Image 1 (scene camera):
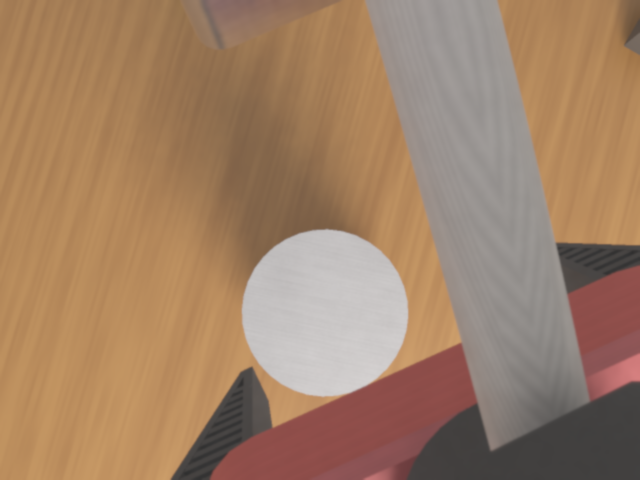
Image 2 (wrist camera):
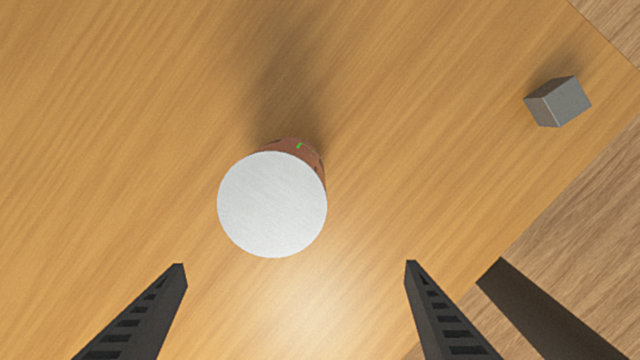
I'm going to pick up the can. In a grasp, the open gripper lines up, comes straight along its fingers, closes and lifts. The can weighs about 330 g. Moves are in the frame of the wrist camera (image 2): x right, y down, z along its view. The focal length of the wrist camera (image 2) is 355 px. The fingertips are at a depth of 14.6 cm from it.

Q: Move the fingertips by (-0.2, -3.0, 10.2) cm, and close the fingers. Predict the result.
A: A finger hits the can on the way in.

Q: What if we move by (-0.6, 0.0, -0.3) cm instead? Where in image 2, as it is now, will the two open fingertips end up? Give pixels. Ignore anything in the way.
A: (168, 276) and (391, 273)

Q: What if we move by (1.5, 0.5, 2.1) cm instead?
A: (235, 274) and (426, 271)

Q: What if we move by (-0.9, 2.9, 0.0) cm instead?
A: (162, 344) and (381, 341)

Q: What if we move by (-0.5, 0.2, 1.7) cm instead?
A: (189, 268) and (385, 265)

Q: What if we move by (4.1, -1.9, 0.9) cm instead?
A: (287, 224) and (494, 222)

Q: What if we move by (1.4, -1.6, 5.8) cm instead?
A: (248, 220) and (405, 218)

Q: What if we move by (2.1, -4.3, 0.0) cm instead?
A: (237, 171) and (456, 168)
